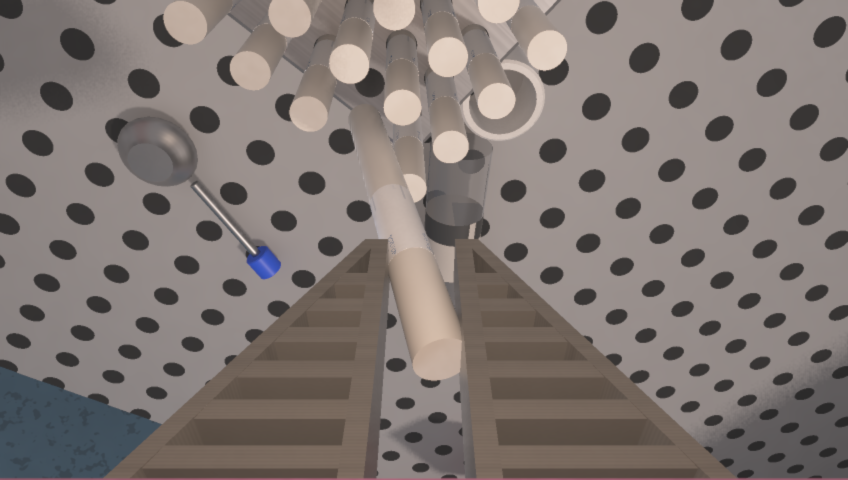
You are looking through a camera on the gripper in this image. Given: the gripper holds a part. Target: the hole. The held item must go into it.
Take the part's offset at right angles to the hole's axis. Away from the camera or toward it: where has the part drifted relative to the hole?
Toward it

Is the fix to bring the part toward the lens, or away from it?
Away from the lens, 1.3 mm.

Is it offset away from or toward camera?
Toward

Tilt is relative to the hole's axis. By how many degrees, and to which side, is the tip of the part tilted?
10.2° to the left
